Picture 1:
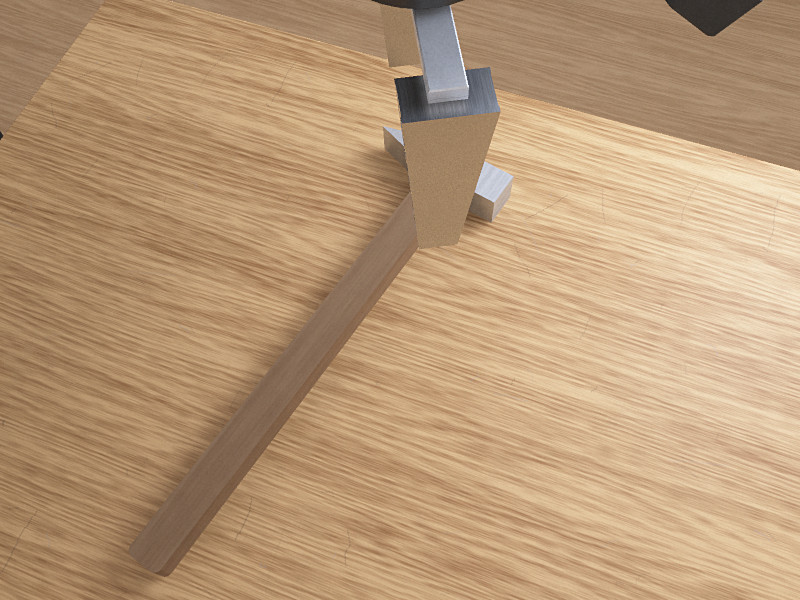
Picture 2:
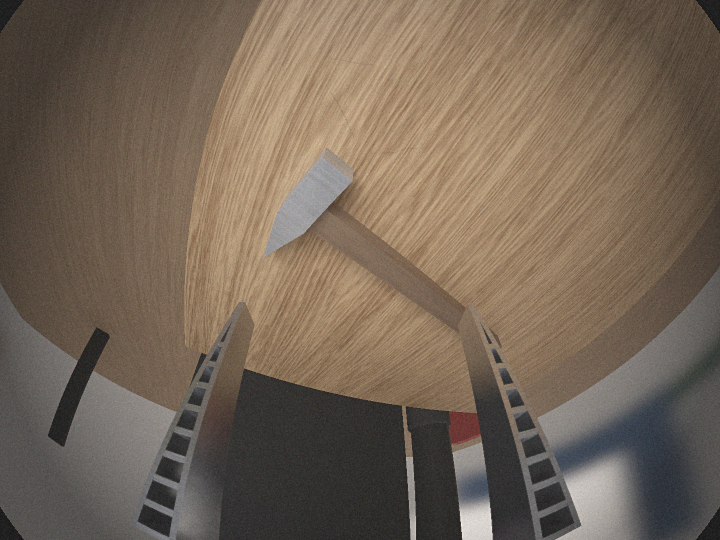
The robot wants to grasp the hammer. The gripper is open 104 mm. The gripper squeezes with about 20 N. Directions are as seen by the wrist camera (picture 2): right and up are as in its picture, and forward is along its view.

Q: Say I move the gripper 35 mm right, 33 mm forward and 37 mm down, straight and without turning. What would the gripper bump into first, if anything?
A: Nothing

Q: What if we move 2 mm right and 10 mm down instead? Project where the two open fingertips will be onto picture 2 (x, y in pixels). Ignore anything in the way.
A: (254, 334) and (465, 335)

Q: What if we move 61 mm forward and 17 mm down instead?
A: (284, 323) and (430, 324)

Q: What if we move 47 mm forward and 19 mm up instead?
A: (277, 273) and (436, 274)

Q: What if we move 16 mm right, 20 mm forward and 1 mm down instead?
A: (291, 311) and (475, 310)

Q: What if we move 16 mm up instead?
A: (249, 281) and (463, 283)

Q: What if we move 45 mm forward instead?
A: (277, 303) and (437, 304)

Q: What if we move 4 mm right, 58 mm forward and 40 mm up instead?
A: (288, 242) and (438, 244)

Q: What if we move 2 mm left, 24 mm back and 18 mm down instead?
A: (227, 364) and (476, 366)
